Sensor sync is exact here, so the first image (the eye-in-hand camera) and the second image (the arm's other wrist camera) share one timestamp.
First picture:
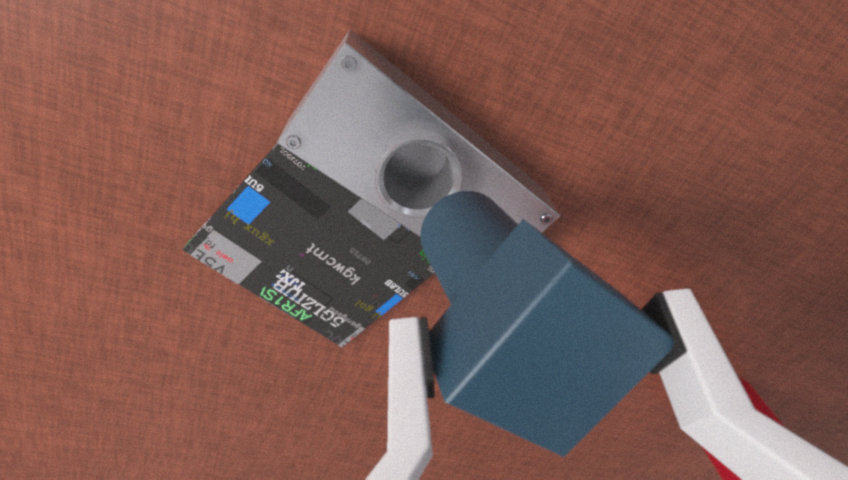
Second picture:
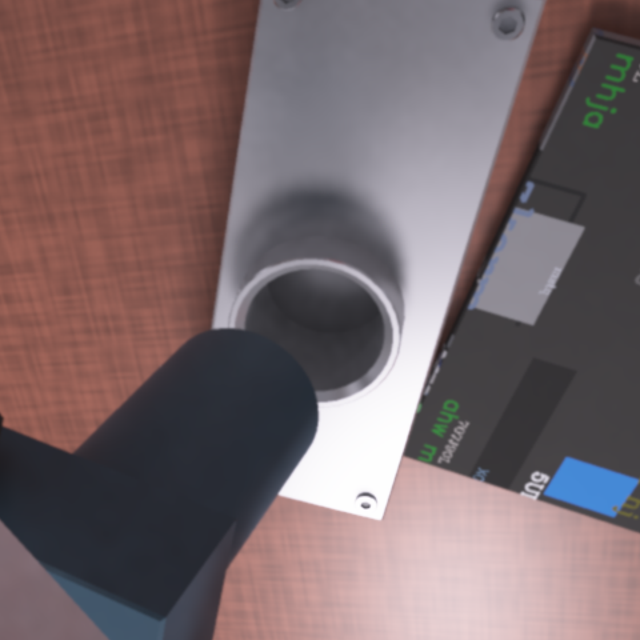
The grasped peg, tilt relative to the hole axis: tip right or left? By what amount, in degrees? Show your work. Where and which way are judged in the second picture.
Tip at (239, 403)
50 mm back along its center line: (114, 553)
If it were straight, that would be at (175, 579)
The difference has a component of 66.6 px left
At about 6.51 px/mm, that's 66.6 / 6.51 = 10.2 mm
Its rear end leans asin(10.2 / 50) = 12° that way, so its tip points right
Answer: Right, 12°
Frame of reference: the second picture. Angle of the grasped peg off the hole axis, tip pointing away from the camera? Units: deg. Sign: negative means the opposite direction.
0
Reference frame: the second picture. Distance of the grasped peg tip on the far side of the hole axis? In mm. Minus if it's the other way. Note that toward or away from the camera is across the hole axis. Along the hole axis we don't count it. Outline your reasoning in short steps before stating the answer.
The second picture: tip at (239, 403), hole at (311, 336)
The first picture: tip at (462, 232), hole at (419, 180)
Let g be the gap along the axis, d the offset away from the second picture's camera, and s the offset to the right in the second picture
s ≈ -9.8 mm
In the second picture it looks 15.5 mm out along the axis: 0.5 g + 0.86 d + 0.04 s = 15.5
In the first picture it looks 20.6 mm out along the axis: 0.44 g - 0.72 d + 0.54 s = 20.6
Solving: g = 45.7 mm, d = -8.1 mm
Answer: -8.1
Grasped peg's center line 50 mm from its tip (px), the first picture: (518, 306)
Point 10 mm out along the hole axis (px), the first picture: (420, 190)
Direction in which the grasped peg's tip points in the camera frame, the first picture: [-0.22, -0.41, 0.89]
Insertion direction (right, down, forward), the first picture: [-0.08, -0.55, 0.83]
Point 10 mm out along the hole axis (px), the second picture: (305, 358)
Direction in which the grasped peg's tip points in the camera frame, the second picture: [0.49, -0.50, 0.71]
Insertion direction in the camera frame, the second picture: [0.31, -0.58, 0.76]
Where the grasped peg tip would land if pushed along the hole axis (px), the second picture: (279, 294)
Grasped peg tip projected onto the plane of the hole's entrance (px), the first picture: (447, 177)
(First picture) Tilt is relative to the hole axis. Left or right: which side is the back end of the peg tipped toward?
Right
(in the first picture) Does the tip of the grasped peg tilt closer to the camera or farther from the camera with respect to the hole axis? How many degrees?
Farther, 6°
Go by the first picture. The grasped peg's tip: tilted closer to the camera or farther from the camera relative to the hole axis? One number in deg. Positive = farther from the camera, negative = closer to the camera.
+6
